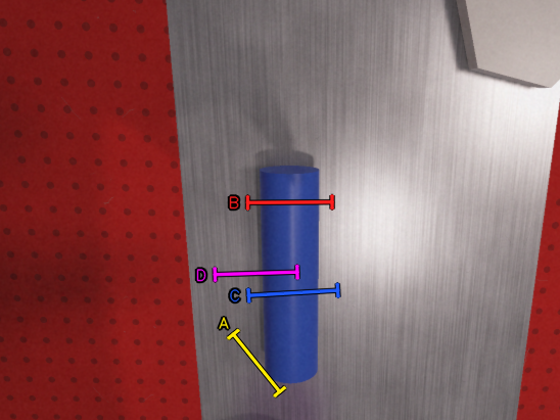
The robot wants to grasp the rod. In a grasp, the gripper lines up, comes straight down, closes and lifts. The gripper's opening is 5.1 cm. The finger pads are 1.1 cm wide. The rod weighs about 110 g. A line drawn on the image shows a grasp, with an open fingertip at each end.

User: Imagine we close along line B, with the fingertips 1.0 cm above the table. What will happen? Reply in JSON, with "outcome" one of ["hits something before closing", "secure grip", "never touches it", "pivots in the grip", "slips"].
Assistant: {"outcome": "secure grip"}
